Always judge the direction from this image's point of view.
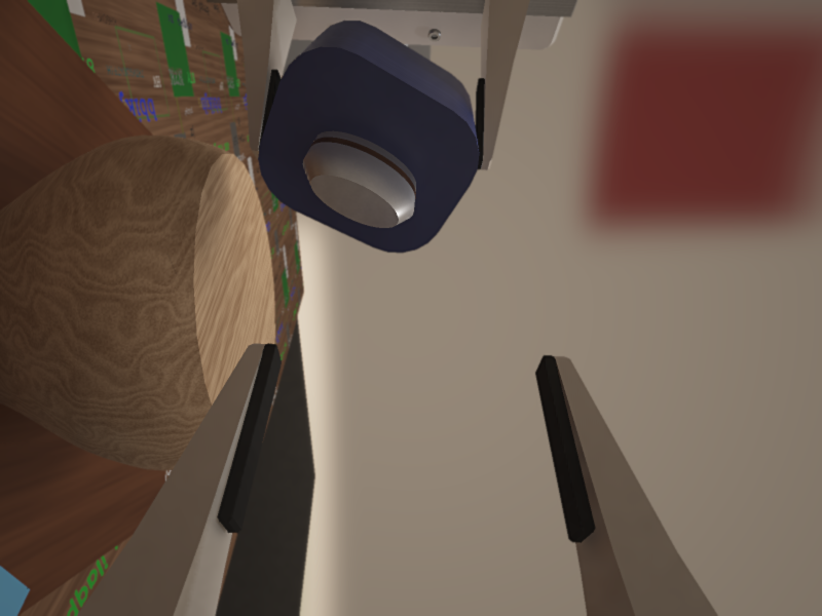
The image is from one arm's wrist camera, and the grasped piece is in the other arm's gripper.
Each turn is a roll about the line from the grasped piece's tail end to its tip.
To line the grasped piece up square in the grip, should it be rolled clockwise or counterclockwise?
Counterclockwise
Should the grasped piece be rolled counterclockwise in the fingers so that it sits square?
Yes
